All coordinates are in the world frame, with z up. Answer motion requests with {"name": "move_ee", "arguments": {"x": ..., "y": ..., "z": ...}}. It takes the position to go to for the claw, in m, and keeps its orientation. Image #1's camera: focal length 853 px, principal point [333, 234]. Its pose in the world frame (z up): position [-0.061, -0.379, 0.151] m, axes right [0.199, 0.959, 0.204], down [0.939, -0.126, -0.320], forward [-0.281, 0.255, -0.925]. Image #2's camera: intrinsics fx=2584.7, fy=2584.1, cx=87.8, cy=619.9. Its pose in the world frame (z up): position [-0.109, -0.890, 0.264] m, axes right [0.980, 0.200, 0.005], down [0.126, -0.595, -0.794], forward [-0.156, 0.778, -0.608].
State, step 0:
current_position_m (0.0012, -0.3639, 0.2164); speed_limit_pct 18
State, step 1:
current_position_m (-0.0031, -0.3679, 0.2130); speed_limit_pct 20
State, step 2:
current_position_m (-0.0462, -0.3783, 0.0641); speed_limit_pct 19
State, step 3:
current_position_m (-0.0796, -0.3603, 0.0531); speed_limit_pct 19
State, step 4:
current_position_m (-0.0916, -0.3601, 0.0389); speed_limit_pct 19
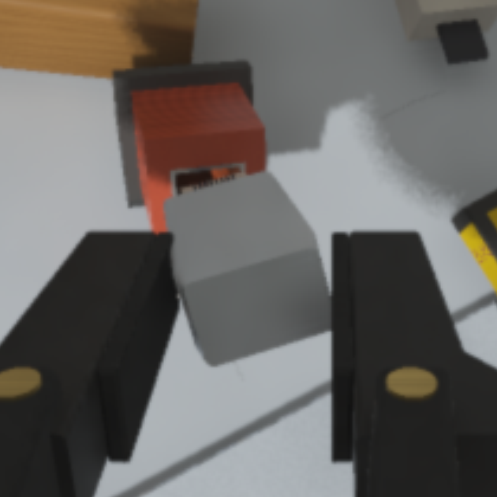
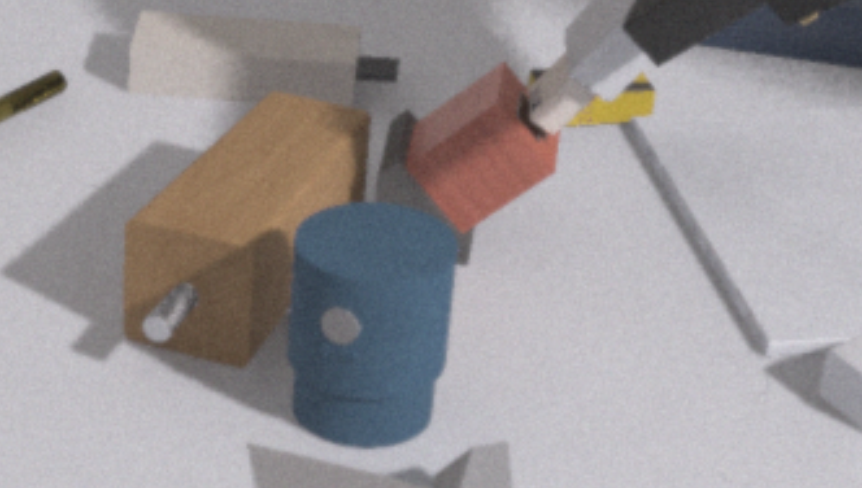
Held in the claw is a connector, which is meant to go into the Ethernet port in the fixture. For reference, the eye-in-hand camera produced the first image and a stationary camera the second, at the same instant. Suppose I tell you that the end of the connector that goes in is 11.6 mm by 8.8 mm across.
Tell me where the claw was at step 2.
(-0.0462, -0.3783, 0.0641)
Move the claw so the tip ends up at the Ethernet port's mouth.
{"name": "move_ee", "arguments": {"x": -0.0938, "y": -0.3613, "z": 0.0384}}
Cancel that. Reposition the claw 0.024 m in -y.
{"name": "move_ee", "arguments": {"x": -0.0916, "y": -0.3841, "z": 0.0389}}
